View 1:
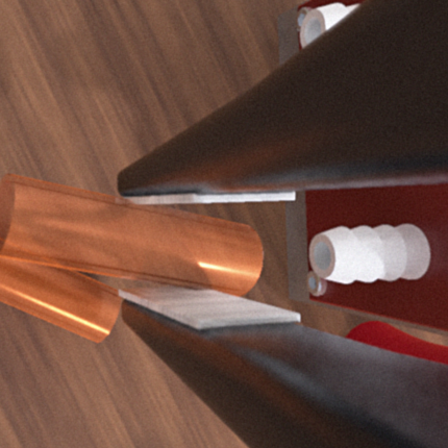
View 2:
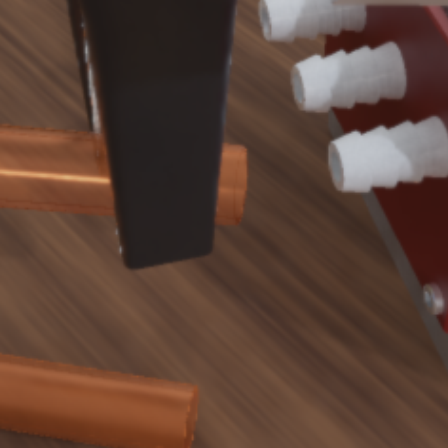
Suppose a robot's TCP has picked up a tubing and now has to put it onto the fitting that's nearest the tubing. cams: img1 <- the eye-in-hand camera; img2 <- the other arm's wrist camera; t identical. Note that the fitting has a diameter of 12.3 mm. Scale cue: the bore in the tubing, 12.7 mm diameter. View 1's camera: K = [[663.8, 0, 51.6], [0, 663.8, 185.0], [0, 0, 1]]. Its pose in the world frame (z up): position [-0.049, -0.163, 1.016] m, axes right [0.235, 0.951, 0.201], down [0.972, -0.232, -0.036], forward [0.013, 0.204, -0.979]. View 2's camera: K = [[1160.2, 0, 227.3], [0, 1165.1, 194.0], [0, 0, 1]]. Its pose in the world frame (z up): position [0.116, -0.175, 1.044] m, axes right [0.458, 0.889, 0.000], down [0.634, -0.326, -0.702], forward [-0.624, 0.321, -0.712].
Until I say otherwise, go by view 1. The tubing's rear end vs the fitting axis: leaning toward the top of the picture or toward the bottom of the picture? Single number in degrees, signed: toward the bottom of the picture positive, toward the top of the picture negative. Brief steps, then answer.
Leading end at (239, 260)
50 mm back along its center line: (16, 217)
If it were straight, that would be at (2, 272)
The difference has a component of 52.5 px toward the top of the picture
At about 5.3 px/mm, that's 52.5 / 5.3 = 9.9 mm
Its rear end leans asin(9.9 / 50) = 11° that way, so its leading end points toward the bottom of the picture
Answer: -11
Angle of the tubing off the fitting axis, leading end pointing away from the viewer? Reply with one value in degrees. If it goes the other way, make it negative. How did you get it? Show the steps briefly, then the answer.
If it were straight, the tubing would be seen about 63° from end-on
It's seen about 53° from end-on
Its rear end leans 63 - 53 = 10° toward the viewer, so its leading end points away from the viewer
Answer: 10
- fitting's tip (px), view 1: (322, 255)
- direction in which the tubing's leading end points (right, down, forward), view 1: [0.92, 0.20, 0.34]
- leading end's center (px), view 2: (240, 185)
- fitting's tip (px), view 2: (335, 166)
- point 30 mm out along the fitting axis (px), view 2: (185, 195)
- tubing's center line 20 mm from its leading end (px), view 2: (136, 177)
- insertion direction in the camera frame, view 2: [0.97, -0.19, 0.18]
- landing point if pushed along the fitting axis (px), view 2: (336, 167)
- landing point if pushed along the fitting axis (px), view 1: (322, 256)
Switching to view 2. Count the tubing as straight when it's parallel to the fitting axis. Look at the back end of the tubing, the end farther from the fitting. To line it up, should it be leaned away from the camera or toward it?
Toward it
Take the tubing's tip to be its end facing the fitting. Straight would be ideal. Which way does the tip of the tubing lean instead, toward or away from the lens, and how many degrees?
Toward the lens, 2°
